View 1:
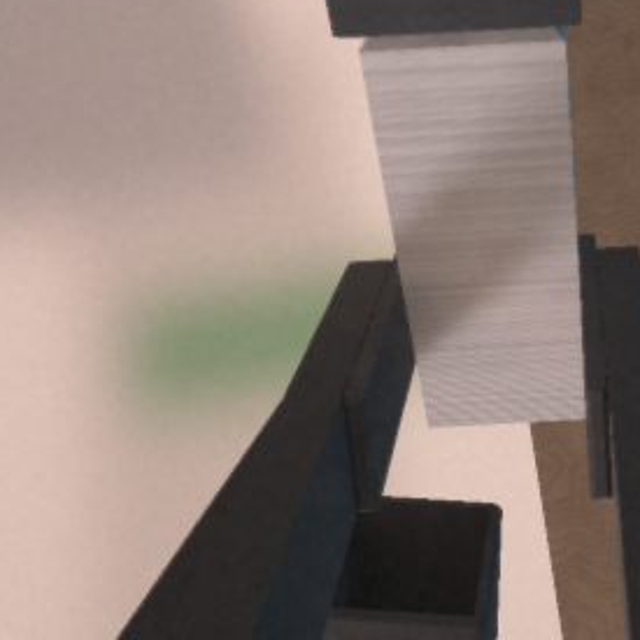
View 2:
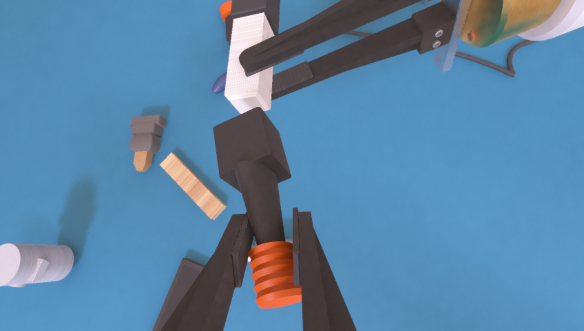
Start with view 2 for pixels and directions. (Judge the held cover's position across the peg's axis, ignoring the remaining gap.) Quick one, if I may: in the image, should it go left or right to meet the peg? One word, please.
left
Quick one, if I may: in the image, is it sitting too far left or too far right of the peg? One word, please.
right
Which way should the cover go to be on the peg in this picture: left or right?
left
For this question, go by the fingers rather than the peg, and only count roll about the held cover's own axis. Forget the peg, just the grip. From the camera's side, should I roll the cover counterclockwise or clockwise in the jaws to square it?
clockwise
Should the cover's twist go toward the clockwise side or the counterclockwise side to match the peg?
clockwise
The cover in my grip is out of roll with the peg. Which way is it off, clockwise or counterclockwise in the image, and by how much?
Counterclockwise, by 3°.
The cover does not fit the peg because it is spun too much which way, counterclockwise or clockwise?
counterclockwise
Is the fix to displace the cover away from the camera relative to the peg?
Yes
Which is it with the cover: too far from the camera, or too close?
Too close to the camera, 17 mm.
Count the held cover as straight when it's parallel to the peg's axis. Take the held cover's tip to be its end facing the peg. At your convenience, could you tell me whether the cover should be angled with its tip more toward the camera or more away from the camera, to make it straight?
Toward
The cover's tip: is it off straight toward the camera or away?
Away, by 14°.
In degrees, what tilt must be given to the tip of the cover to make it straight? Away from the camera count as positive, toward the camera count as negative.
-14°
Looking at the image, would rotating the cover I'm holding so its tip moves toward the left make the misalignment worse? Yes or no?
Yes
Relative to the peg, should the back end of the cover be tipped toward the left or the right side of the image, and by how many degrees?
Toward the left side, 13 degrees
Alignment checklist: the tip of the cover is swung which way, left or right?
left
